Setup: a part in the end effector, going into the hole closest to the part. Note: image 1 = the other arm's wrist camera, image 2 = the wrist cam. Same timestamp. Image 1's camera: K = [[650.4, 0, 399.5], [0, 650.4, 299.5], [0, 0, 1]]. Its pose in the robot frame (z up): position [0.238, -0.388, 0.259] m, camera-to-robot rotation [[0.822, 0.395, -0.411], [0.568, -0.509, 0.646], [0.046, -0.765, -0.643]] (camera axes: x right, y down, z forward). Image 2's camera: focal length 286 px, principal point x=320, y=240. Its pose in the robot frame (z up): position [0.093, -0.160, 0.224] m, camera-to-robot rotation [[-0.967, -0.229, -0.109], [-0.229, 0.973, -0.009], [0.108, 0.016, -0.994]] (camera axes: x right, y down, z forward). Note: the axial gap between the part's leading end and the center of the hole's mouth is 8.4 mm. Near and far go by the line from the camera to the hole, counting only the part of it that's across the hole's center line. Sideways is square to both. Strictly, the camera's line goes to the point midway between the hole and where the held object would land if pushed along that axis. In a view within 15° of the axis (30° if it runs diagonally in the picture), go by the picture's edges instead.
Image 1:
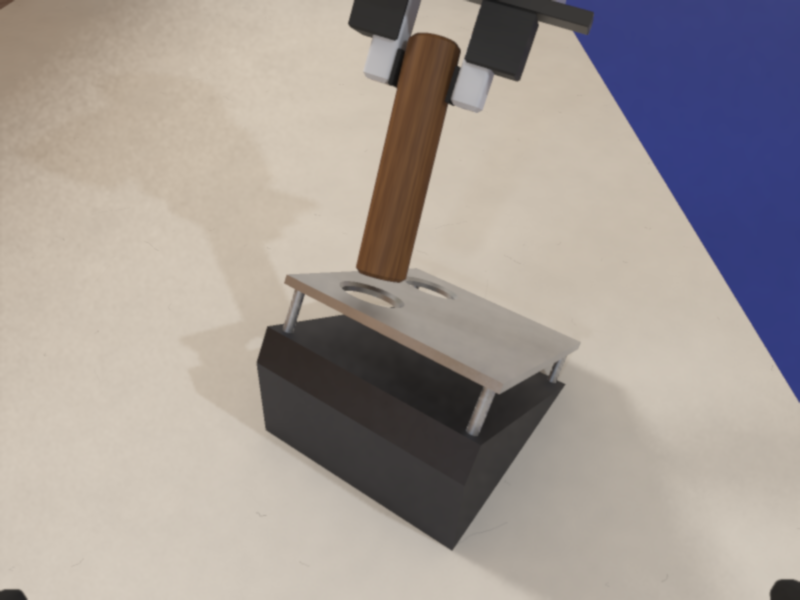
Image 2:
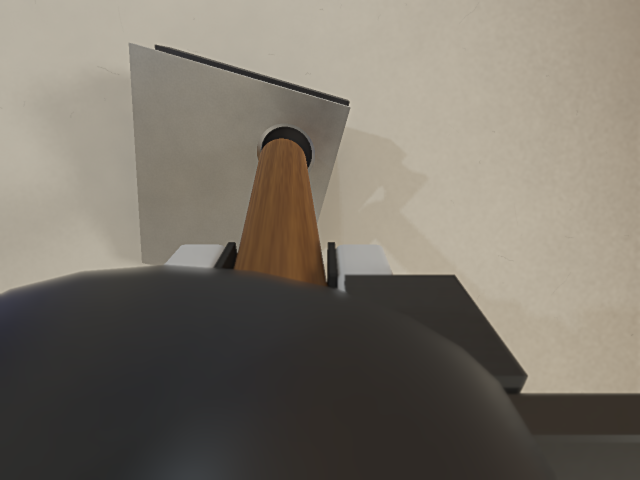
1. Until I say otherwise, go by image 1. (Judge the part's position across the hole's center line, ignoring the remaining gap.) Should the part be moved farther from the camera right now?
No
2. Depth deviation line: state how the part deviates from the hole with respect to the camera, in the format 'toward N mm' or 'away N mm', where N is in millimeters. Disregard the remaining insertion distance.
away 1.1 mm
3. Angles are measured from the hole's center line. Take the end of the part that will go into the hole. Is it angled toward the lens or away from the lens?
Toward the lens
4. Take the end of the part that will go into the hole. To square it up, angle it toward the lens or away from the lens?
Away from the lens
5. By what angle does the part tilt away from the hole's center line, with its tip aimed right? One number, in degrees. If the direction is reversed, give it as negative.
5
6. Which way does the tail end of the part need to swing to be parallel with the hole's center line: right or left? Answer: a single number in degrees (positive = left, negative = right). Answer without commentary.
-5
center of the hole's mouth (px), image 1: x=372, y=294
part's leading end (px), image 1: x=379, y=277
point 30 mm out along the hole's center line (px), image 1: x=393, y=232
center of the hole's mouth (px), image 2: x=286, y=154
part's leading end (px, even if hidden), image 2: x=282, y=161
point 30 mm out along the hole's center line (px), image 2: x=277, y=170
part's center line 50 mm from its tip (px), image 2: x=281, y=207
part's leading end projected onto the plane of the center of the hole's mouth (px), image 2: x=285, y=157
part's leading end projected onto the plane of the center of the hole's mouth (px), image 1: x=374, y=294
